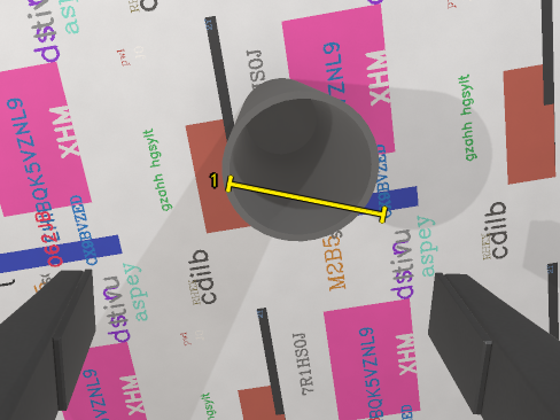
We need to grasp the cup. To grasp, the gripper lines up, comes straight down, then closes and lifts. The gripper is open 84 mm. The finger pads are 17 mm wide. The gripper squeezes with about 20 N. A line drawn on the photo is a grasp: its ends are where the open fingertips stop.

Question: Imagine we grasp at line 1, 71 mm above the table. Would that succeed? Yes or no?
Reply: No
